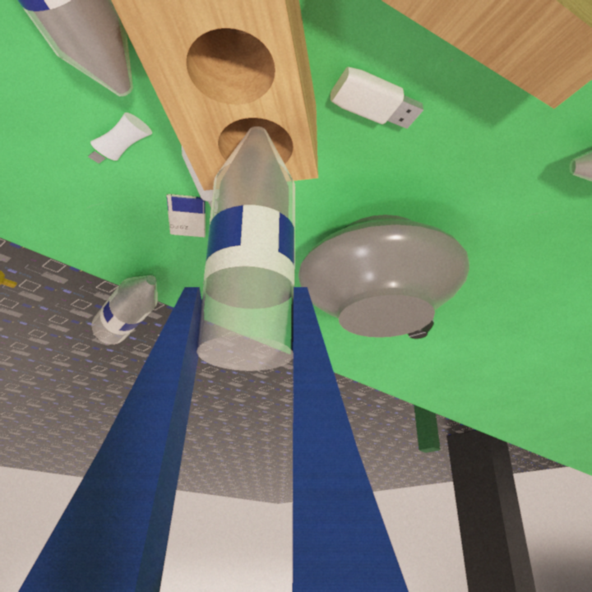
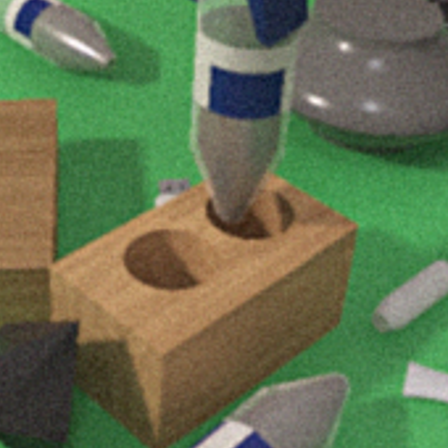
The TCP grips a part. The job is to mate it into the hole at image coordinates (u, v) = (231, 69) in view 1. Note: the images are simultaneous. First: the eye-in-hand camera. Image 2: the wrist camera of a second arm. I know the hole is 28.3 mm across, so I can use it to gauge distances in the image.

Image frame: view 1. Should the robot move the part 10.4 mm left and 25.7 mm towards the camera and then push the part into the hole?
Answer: Yes. It's already straight, so go ahead.
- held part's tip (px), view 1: x=257, y=133
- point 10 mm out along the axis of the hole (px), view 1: x=229, y=90
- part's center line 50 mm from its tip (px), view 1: x=251, y=249
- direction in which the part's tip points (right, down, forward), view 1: [0.01, -0.89, 0.46]
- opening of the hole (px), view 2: x=171, y=258
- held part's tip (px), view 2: x=230, y=216
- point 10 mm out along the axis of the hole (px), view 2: x=172, y=231
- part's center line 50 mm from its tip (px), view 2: x=244, y=72
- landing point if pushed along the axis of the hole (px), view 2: x=230, y=216
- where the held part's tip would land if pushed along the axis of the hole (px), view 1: x=257, y=133
